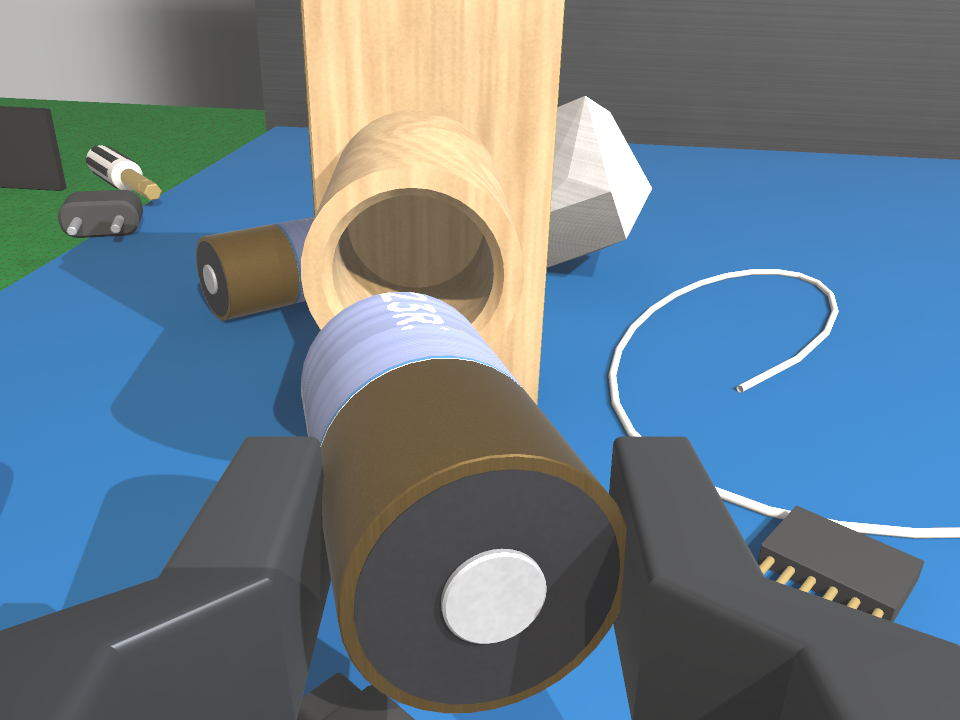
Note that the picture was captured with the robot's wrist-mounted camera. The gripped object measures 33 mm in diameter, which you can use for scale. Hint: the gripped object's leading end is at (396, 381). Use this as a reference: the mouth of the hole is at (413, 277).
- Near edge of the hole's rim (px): (418, 198)
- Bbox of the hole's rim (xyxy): [331, 198, 494, 349]
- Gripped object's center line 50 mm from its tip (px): (467, 537)
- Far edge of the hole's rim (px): (409, 350)
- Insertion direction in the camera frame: [-0.06, -0.45, 0.89]
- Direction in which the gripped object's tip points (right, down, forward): [-0.27, -0.35, 0.90]
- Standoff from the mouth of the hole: 31.1 mm
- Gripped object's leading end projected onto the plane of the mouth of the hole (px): (402, 310)
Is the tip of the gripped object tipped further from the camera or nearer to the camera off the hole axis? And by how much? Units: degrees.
Further, 7°
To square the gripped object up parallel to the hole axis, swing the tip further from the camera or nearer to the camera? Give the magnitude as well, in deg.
Nearer, 7°
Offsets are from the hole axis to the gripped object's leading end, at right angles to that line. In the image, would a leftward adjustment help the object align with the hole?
No
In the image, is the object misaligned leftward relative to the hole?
Yes
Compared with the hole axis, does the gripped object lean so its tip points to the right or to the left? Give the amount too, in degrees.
Left, 11°
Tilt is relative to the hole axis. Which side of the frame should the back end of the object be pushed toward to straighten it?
Left
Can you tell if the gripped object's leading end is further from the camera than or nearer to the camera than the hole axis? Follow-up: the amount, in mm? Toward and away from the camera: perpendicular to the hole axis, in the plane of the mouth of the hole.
Further, 7.6 mm
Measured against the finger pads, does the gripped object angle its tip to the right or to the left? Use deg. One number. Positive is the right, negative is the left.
-15
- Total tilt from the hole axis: 13°
